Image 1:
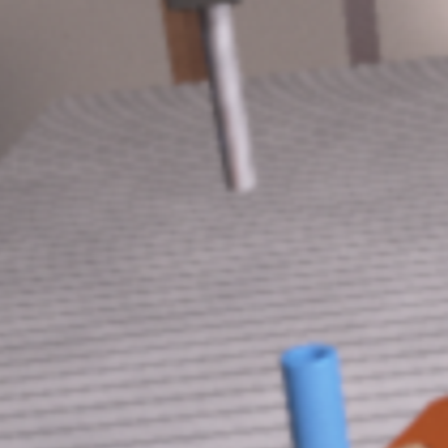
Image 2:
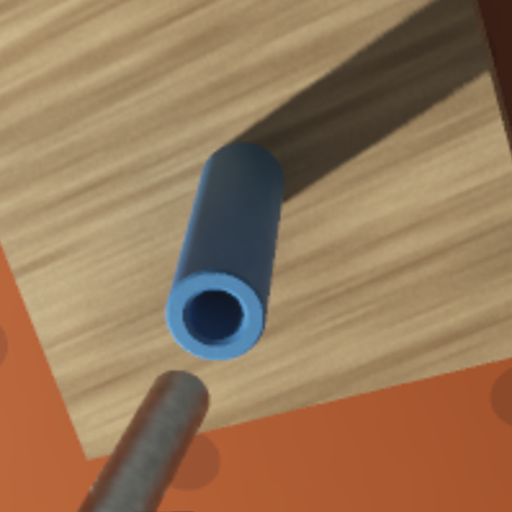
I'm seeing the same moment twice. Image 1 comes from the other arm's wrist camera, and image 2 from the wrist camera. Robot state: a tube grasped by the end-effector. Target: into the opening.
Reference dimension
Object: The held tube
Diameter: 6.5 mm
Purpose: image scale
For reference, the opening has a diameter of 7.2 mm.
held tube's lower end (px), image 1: (241, 184)
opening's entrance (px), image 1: (308, 354)
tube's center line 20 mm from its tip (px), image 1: (226, 93)
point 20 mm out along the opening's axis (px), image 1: (296, 268)
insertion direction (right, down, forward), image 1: [0.10, 0.91, 0.40]
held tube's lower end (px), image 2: (180, 397)
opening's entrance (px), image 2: (215, 316)
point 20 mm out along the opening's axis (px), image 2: (201, 388)
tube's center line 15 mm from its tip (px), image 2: (141, 467)
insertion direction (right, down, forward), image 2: [0.09, -0.43, 0.90]
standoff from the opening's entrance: 39.9 mm
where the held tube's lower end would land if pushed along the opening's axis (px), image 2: (213, 250)
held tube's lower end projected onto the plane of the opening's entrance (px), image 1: (267, 360)

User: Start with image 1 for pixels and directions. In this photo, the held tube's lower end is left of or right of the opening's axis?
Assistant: left

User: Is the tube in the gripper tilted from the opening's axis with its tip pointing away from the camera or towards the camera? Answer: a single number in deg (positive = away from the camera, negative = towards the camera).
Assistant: 8

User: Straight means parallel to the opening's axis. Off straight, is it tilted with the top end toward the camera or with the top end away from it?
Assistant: Top toward

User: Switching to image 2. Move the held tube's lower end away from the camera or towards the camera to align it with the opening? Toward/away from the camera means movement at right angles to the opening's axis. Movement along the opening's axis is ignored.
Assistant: away

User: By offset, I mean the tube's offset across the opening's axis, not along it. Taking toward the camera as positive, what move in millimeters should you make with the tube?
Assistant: -9.0 mm

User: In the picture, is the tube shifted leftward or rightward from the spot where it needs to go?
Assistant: It's shifted leftward.

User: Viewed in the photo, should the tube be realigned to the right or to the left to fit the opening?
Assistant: Right
